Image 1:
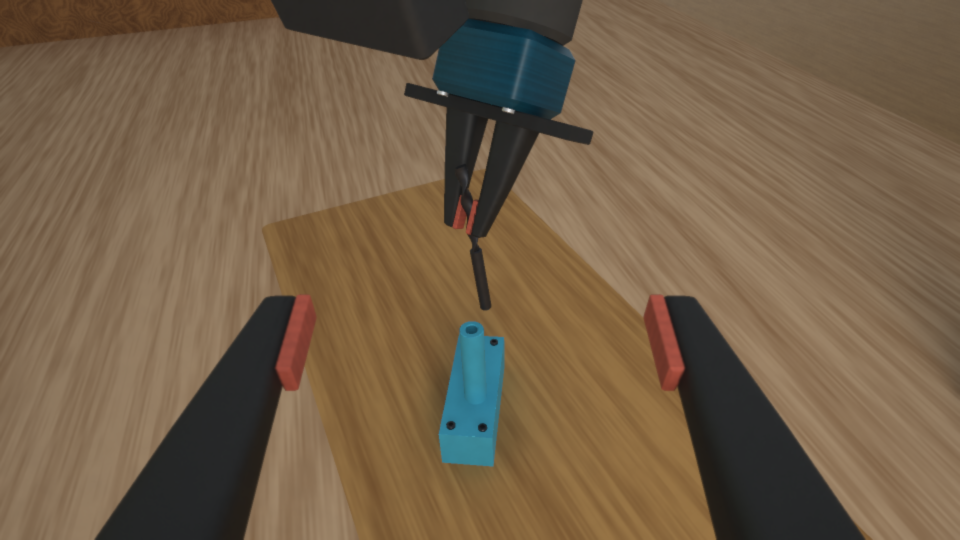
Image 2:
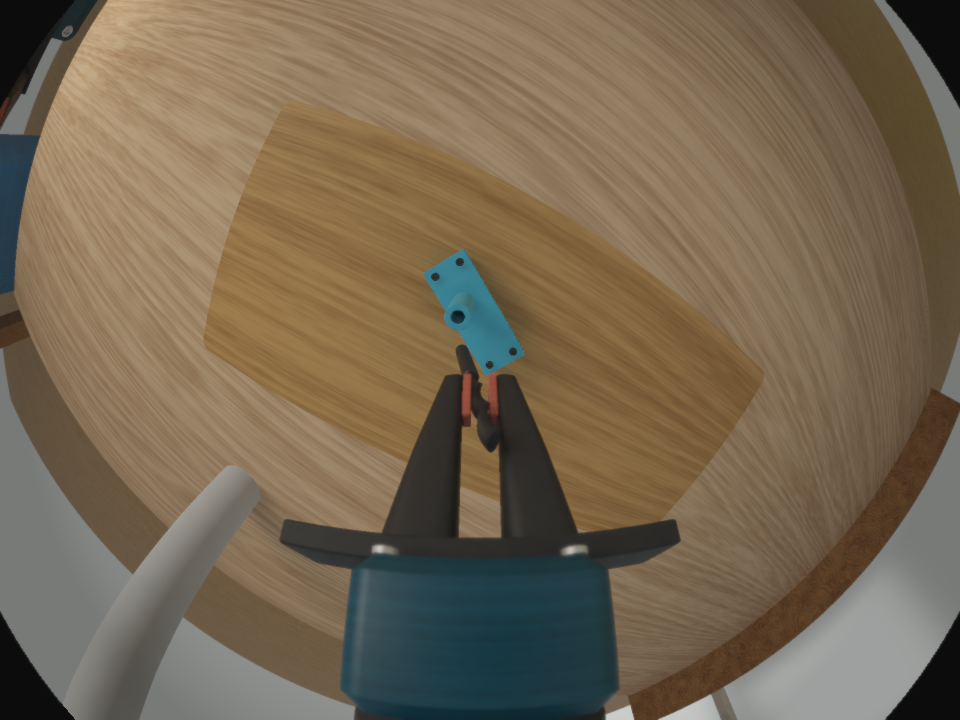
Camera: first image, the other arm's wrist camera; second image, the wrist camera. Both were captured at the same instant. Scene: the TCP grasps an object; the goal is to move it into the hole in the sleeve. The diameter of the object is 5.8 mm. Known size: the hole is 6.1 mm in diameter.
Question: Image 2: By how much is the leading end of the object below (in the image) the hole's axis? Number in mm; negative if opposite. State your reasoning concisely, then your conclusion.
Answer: Leading end at (461, 350), hole at (457, 317)
Gap along the axis ≈ 2.6 mm
Pushed straight in, it lands at (462, 348)
Its miss has a component of 31.6 px toward the bottom of the picture
Scale that way ≈ 2.2 px/mm
Offset = 31.6 / 2.2 = 14.4 mm
=> +14.4

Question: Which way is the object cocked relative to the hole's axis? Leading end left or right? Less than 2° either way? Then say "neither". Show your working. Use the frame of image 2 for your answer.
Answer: Leading end at (461, 350)
50 mm back along its center line: (477, 396)
If it were straight, that would be at (453, 396)
The difference has a component of 23.8 px right
At about 3.32 px/mm, that's 23.8 / 3.32 = 7.2 mm
Its rear end leans asin(7.2 / 50) = 8° that way, so its leading end points left
=> left
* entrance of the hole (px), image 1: (471, 329)
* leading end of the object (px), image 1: (486, 307)
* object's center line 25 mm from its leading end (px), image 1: (478, 266)
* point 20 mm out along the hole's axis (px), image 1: (469, 297)
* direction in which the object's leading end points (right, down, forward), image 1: [0.15, 0.83, 0.53]
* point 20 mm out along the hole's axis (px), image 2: (454, 326)
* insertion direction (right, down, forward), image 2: [0.00, -0.30, 0.95]
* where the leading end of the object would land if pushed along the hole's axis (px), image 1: (486, 311)

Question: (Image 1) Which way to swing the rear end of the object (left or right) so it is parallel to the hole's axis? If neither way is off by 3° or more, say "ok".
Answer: right

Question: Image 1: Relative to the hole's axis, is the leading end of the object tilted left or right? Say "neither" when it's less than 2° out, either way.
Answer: right
